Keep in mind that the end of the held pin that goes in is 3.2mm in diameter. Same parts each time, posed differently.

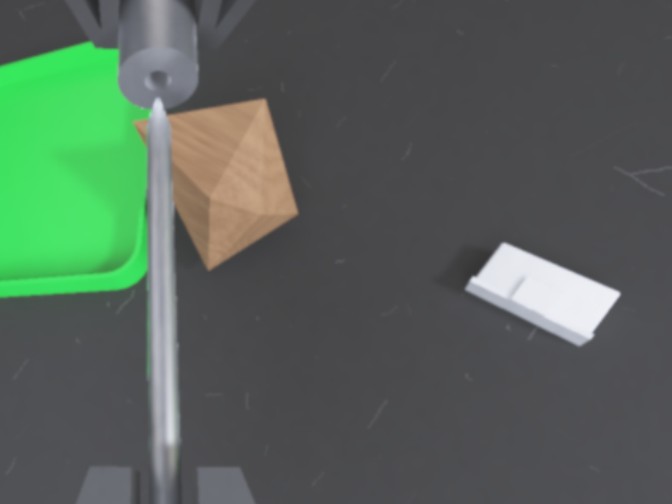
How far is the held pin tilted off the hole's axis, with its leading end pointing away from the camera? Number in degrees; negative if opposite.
0.0
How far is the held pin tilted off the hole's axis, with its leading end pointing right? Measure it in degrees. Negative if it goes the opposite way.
-0.3

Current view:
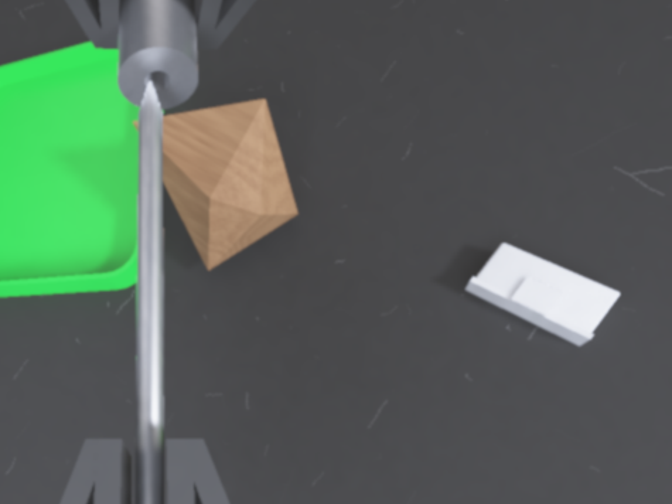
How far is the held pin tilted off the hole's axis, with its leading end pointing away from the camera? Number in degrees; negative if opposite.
-7.6
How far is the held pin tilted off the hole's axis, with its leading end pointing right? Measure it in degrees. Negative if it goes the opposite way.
0.5

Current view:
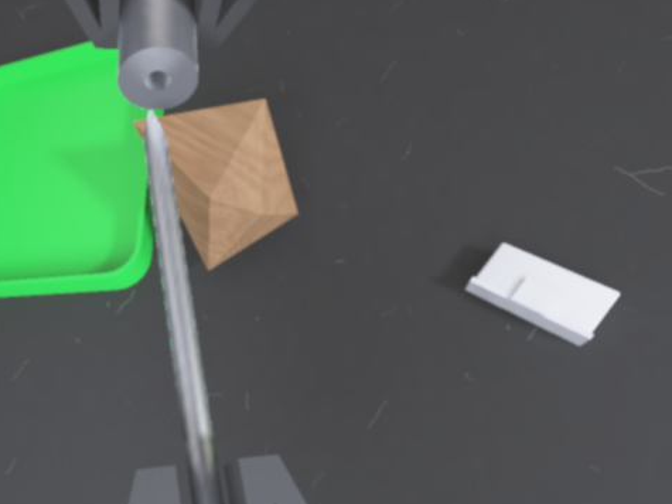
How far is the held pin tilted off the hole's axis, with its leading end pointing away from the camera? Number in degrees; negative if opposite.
0.0
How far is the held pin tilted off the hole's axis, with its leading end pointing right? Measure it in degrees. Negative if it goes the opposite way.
-6.3

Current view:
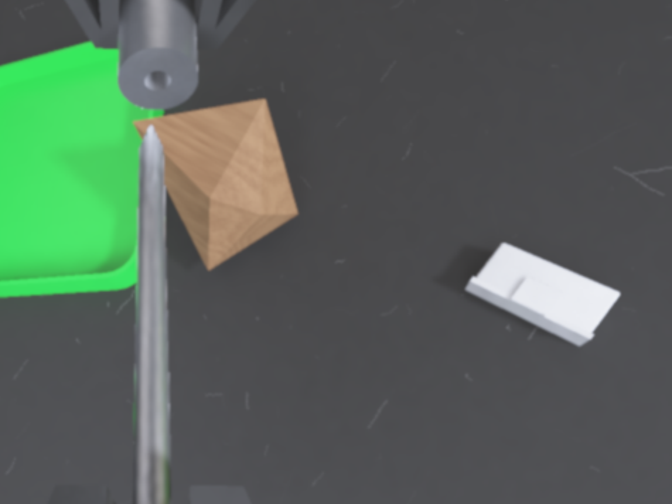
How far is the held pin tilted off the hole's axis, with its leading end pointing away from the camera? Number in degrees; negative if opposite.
11.8
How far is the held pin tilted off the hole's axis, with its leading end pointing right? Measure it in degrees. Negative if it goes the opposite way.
0.1

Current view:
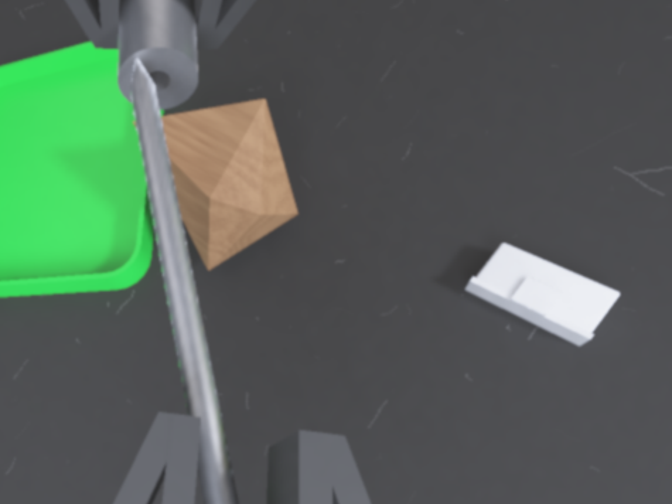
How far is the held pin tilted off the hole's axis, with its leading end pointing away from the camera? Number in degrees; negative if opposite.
-1.2
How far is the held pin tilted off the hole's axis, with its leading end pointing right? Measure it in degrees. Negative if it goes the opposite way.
-8.6

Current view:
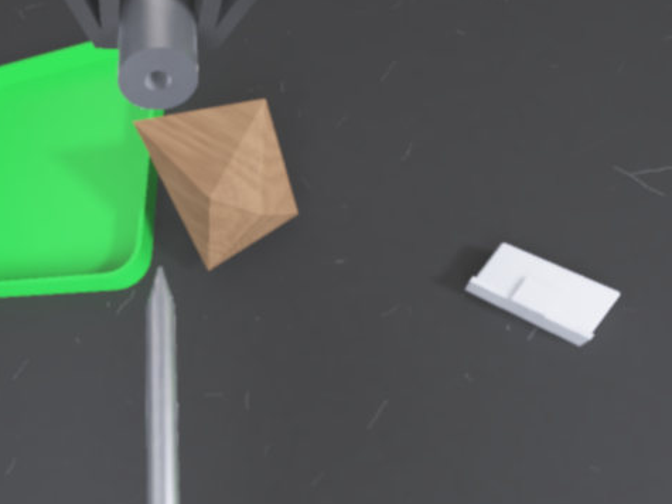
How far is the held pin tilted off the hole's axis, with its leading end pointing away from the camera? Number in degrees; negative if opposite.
0.0
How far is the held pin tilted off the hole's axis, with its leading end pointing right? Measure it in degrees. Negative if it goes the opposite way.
0.0

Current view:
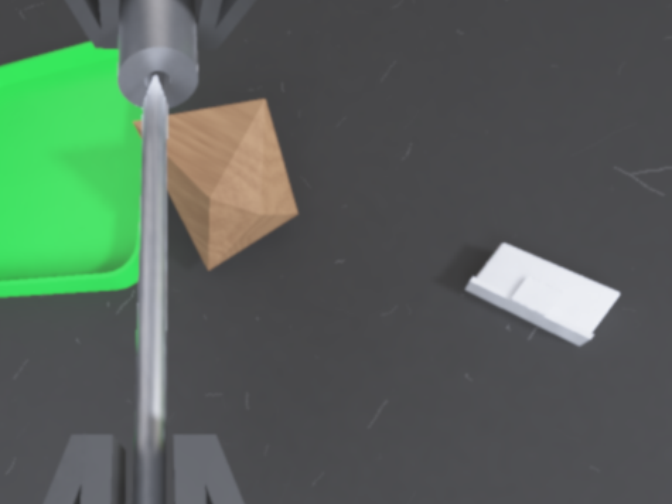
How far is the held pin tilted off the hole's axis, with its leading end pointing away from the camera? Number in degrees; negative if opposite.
0.0
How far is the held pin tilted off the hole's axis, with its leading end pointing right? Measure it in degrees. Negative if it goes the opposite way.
1.2
